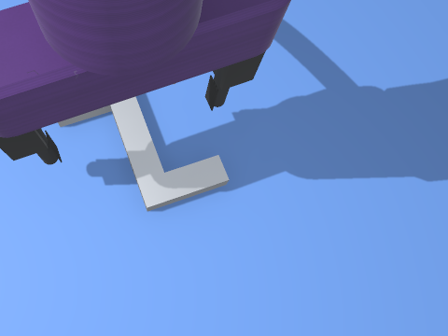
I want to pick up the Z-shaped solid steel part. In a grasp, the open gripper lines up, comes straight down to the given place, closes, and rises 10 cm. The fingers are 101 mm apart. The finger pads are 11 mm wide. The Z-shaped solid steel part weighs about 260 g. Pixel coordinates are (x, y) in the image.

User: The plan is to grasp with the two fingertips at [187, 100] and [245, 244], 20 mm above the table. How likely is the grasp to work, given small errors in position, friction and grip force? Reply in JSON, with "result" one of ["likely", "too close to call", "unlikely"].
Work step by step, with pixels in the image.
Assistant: Way in: clear.
Between the pads: nothing. They close 10 mm short of it.
Answer: {"result": "unlikely"}
